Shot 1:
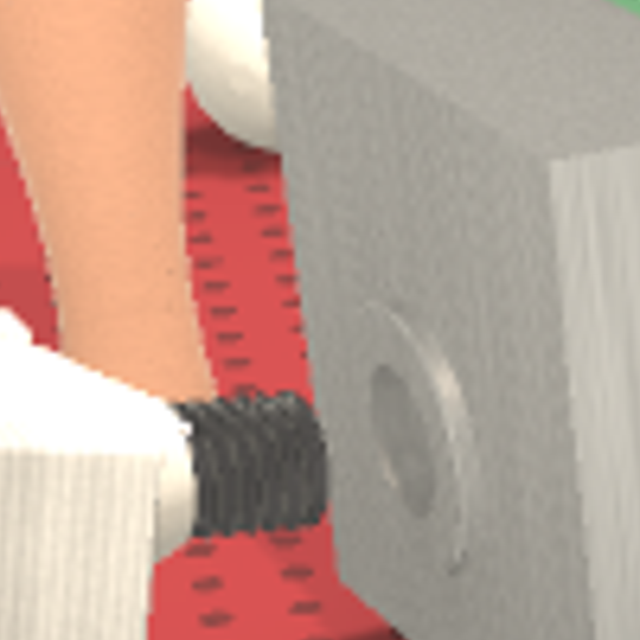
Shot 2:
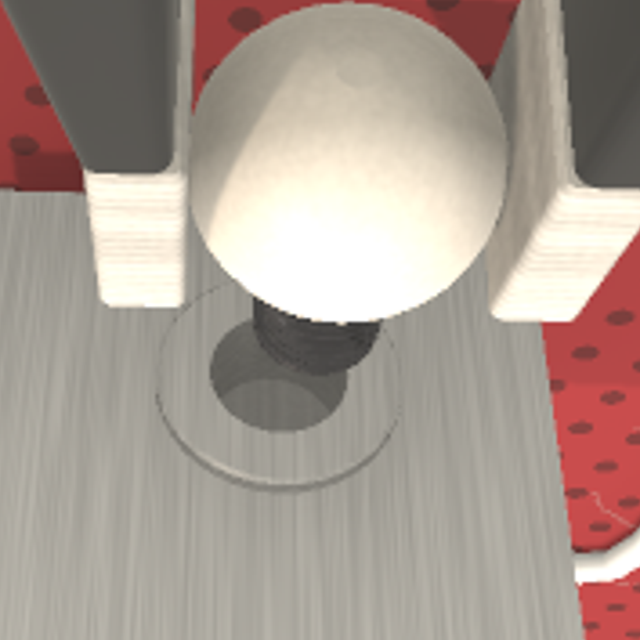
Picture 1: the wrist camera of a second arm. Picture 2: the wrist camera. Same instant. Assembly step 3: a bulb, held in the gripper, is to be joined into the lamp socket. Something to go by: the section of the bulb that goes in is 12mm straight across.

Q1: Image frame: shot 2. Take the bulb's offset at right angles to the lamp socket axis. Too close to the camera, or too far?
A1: Too far.

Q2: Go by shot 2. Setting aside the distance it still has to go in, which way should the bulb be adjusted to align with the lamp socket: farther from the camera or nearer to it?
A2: Nearer

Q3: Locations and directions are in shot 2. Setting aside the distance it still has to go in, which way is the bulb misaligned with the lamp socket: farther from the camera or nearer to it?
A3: Farther

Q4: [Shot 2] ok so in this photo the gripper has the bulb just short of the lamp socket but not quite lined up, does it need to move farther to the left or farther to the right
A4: farther to the left

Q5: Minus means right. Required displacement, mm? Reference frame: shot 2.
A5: 3 mm

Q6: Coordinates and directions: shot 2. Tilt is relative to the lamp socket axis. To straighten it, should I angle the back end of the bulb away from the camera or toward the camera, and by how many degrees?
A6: Away from the camera, 7 degrees
